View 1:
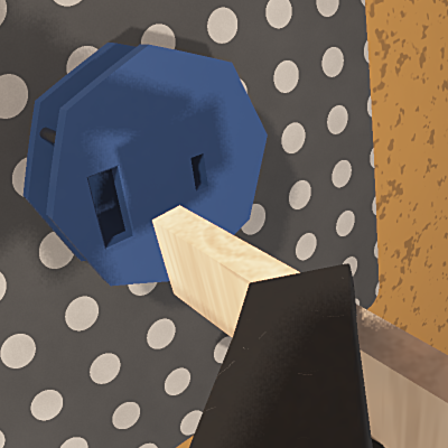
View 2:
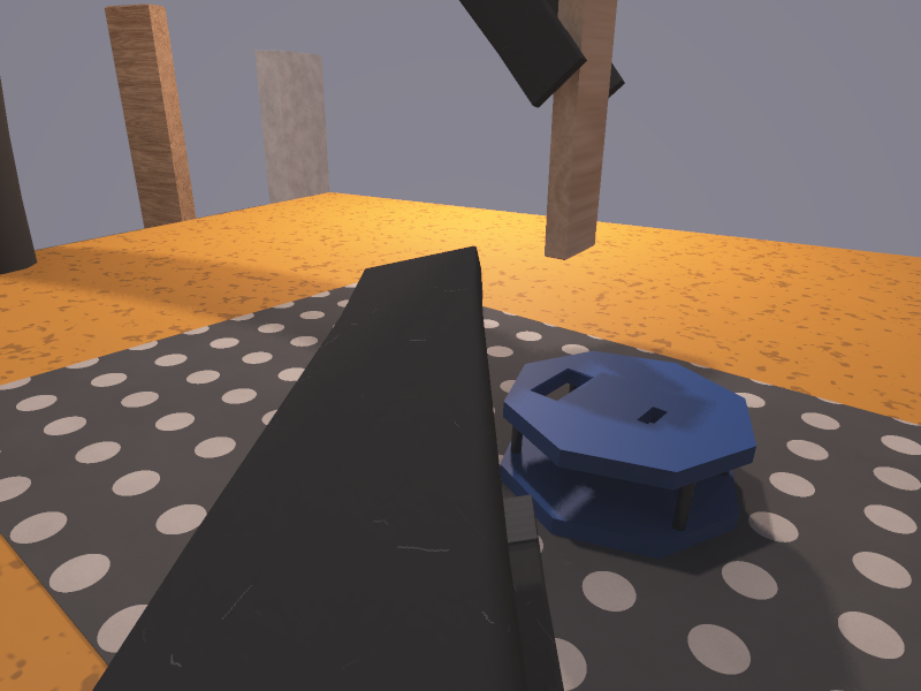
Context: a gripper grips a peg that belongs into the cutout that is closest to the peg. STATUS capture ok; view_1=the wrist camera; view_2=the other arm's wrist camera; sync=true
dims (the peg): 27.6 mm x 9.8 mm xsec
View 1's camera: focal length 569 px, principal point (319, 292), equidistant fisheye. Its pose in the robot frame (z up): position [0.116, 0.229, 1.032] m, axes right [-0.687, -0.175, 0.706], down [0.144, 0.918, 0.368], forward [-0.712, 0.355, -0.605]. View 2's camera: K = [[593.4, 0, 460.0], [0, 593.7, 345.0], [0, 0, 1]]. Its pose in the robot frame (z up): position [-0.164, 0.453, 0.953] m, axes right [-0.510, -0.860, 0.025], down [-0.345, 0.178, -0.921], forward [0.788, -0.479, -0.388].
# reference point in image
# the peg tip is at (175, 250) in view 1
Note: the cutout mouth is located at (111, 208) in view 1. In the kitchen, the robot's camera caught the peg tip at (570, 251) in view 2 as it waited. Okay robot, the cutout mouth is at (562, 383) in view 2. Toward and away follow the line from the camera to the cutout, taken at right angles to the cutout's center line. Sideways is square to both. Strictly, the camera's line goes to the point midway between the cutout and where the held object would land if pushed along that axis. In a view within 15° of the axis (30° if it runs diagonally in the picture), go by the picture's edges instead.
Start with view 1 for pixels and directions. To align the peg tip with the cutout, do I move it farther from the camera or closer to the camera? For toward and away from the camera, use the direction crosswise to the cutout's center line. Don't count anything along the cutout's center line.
Farther

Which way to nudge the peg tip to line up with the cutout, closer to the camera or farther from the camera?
Farther

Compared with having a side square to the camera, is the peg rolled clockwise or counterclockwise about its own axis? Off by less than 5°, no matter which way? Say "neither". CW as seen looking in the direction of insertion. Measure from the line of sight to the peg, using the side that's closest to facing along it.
Clockwise

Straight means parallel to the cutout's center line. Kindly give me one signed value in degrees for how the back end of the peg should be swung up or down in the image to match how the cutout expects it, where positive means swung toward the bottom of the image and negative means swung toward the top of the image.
-2°

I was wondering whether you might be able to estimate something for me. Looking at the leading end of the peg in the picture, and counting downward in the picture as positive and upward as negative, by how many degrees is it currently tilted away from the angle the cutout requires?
-2°

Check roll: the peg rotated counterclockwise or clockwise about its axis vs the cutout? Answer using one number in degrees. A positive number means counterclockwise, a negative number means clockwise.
5

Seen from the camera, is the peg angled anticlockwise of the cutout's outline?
Yes

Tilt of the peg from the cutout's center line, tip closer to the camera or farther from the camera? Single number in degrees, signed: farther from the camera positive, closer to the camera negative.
-2

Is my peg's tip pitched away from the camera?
No.
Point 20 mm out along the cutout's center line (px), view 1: (135, 222)
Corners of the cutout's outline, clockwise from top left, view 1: (88, 178), (118, 166), (133, 236), (106, 248)
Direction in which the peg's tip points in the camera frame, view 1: [-0.71, -0.40, 0.58]
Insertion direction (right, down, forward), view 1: [-0.71, -0.37, 0.61]
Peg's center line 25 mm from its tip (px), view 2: (574, 191)
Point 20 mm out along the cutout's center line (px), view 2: (566, 342)
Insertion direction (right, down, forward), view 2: [-0.03, 0.92, 0.39]
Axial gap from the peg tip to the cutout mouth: 0.0589 m
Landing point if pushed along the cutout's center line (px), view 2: (557, 376)
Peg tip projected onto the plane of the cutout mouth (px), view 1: (96, 202)
